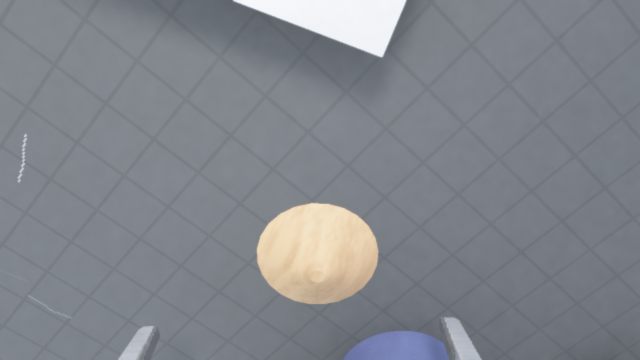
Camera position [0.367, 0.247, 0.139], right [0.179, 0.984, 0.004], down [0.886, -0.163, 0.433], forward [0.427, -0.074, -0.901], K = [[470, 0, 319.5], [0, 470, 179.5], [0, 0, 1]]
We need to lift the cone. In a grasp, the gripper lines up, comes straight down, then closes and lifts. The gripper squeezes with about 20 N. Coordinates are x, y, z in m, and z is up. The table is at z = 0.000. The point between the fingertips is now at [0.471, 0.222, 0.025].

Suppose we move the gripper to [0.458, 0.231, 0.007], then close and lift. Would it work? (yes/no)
no

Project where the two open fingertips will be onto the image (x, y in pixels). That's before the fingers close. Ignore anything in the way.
[186, 261] and [450, 253]

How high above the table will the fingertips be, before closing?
0.007 m

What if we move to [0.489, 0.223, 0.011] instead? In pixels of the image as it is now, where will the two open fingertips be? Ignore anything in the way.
[189, 339] and [436, 332]

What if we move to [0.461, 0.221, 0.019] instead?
[150, 297] and [428, 288]
